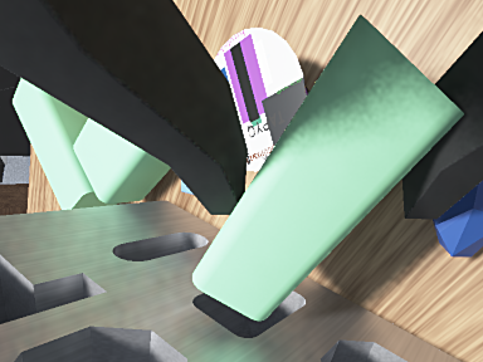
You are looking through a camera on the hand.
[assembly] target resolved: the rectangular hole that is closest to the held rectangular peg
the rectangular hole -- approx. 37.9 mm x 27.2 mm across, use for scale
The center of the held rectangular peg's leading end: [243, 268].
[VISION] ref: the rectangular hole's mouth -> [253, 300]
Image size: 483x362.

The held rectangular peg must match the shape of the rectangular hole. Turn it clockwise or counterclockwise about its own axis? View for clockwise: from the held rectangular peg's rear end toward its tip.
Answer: clockwise

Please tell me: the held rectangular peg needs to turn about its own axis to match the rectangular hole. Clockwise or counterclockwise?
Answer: clockwise

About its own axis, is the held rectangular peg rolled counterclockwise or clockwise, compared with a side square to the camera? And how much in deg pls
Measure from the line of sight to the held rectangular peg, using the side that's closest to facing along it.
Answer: 9.0 degrees counterclockwise

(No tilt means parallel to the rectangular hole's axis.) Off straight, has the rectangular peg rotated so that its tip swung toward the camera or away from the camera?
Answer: Away from the camera

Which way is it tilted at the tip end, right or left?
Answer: left

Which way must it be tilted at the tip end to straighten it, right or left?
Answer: right
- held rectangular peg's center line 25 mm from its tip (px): [283, 217]
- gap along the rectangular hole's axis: 13 mm
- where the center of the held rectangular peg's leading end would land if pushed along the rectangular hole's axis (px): [237, 298]
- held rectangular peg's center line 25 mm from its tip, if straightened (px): [258, 198]
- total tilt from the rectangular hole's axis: 24.4 degrees
